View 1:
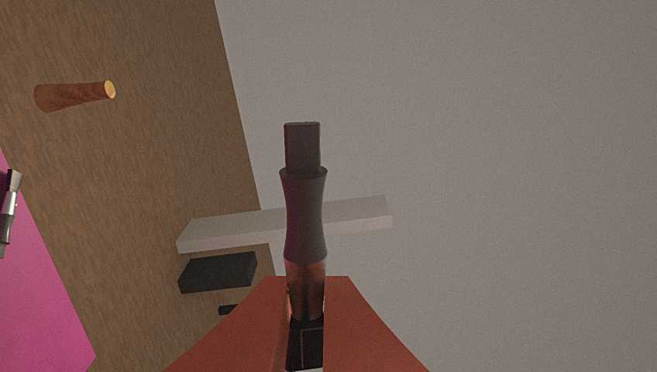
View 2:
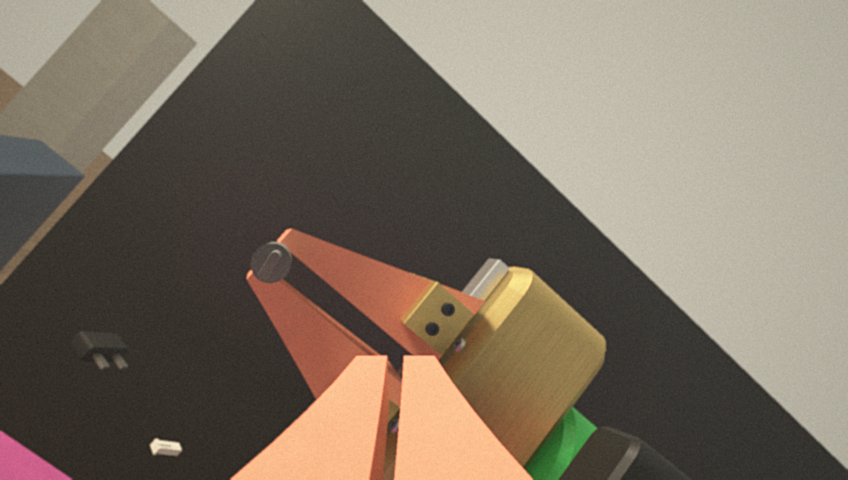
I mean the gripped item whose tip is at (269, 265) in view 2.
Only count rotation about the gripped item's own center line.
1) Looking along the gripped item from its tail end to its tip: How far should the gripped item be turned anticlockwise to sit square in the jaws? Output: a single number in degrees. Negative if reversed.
10

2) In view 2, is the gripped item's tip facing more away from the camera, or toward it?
Toward
